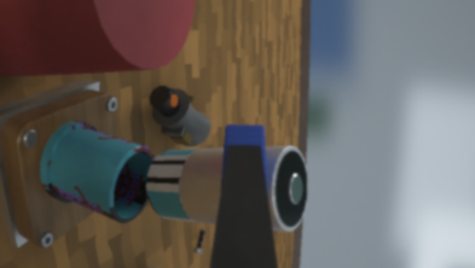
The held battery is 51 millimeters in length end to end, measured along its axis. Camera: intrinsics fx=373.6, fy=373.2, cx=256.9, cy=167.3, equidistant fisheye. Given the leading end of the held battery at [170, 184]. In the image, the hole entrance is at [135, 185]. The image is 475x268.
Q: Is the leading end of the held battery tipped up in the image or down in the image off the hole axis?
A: down

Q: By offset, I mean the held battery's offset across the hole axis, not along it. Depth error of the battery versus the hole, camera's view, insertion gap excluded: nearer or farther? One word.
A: farther

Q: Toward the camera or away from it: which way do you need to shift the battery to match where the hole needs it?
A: Toward

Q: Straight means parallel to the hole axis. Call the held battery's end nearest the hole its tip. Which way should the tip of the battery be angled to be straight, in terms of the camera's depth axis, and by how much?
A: Toward the camera, 18°

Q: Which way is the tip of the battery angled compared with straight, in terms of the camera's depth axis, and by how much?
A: Away from the camera, 18°
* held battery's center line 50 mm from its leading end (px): [293, 188]
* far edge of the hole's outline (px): [150, 190]
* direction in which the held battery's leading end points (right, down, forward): [-0.87, 0.00, 0.50]
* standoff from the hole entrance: 13 mm
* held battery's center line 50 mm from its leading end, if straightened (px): [298, 226]
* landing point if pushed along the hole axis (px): [143, 175]
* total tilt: 22 degrees
